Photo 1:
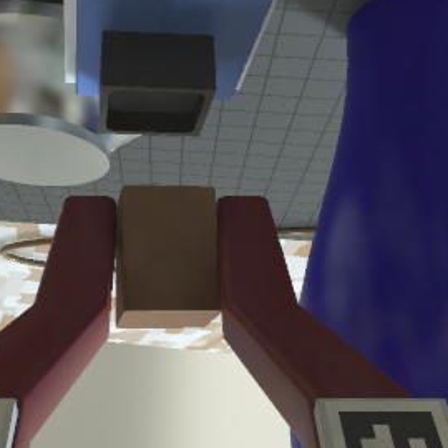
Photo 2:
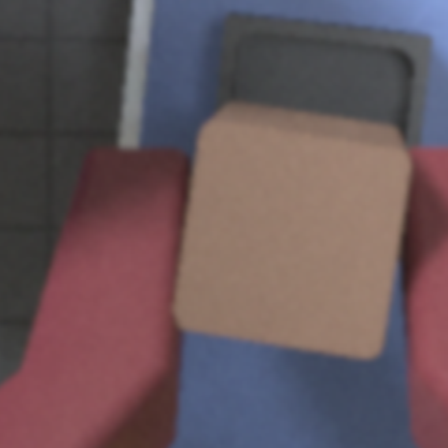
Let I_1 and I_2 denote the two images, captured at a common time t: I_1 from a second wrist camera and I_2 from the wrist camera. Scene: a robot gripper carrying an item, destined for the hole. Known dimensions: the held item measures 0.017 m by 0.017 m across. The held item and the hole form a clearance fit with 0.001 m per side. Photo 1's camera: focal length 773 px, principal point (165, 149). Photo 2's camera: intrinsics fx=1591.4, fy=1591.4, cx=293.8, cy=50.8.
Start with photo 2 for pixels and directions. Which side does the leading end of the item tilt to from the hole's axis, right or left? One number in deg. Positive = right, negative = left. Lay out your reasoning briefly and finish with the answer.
Leading end at (300, 203)
20 mm back along its center line: (292, 235)
If it were straight, that would be at (297, 237)
The difference has a component of 4.9 px left
At about 12.35 px/mm, that's 4.9 / 12.35 = 0.4 mm
Its tail end leans asin(0.4 / 20) = 1° that way, so its leading end points right
So: 1
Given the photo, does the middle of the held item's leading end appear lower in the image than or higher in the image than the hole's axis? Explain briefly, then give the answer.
Leading end at (300, 203), hole at (317, 128)
Gap along the axis ≈ 20.9 mm
Pushed straight in, it lands at (302, 176)
Its miss has a component of 47.9 px toward the bottom of the picture
Scale that way ≈ 9.35 px/mm
Offset = 47.9 / 9.35 = 5.1 mm
So: lower
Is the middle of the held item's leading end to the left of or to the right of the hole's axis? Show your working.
Leading end at (300, 203), hole at (317, 128)
Gap along the axis ≈ 20.9 mm
Pushed straight in, it lands at (302, 176)
Its miss has a component of 15.6 px left
Scale that way ≈ 9.39 px/mm
Offset = 15.6 / 9.39 = 1.7 mm
So: left
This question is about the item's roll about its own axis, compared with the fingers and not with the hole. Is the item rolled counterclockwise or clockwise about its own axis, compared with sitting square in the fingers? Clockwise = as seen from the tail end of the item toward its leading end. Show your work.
Across its leading end, its midline runs from (210, 189) to (389, 217)
Square in the fingers, that would run from (209, 203) to (390, 203)
So it's rolled about 9° clockwise
So: clockwise
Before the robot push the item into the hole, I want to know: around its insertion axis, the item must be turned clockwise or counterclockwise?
Counterclockwise
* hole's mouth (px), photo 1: (153, 113)
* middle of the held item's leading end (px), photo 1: (163, 201)
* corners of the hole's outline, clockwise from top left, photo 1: (109, 89), (207, 93), (193, 133), (105, 130)
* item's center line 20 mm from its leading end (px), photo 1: (166, 307)
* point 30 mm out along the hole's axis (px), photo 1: (155, 255)
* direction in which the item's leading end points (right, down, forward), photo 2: [0.03, -0.04, 1.00]
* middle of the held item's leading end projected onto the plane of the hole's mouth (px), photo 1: (161, 101)
